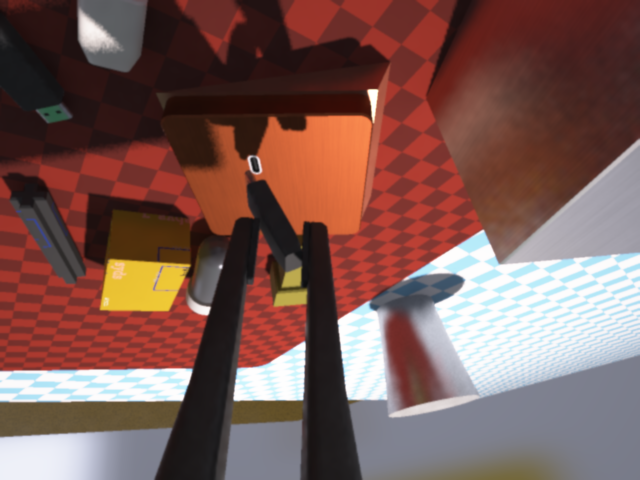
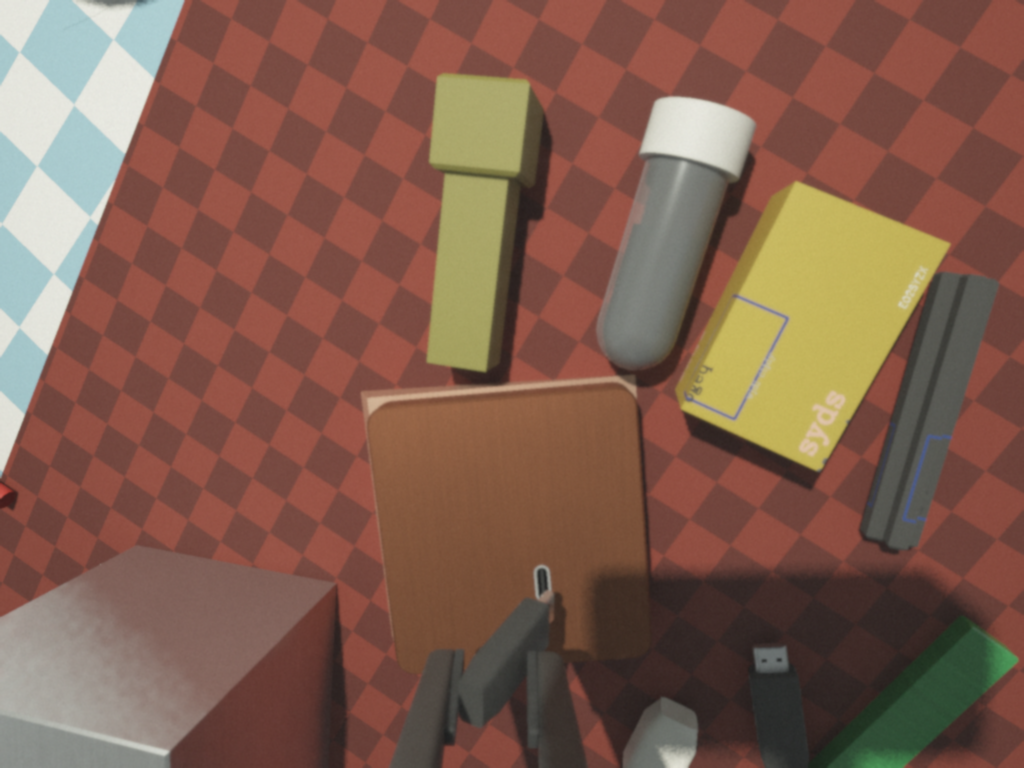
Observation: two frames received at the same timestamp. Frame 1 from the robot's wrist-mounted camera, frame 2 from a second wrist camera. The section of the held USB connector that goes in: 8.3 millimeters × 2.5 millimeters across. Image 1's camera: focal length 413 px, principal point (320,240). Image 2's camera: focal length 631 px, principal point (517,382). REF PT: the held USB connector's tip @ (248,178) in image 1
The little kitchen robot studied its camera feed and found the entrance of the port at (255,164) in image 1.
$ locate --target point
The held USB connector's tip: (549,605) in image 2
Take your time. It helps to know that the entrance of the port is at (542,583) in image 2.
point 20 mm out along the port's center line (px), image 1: (249,212)
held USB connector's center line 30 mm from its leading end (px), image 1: (284,245)
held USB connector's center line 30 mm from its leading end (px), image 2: (487,683)
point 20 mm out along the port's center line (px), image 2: (545,625)
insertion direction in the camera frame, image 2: [0.01, -0.15, 0.99]
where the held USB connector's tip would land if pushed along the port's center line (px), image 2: (548,590)
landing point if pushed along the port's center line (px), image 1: (250,161)

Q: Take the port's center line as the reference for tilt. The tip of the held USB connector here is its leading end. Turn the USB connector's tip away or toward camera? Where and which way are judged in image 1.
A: toward

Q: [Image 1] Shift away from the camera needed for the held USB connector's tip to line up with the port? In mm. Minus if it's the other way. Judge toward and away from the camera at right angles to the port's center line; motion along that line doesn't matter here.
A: 1.6

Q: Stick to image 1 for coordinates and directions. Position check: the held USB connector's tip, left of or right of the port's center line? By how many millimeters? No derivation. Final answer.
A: left, 1.7 mm

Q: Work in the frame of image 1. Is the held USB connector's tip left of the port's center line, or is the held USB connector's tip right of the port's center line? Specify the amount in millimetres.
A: left, 1.7 mm

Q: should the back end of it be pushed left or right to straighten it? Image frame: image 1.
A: left

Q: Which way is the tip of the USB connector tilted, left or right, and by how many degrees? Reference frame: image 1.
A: Left, 26 degrees

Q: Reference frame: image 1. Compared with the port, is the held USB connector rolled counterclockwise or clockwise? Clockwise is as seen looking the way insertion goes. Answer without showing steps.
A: clockwise
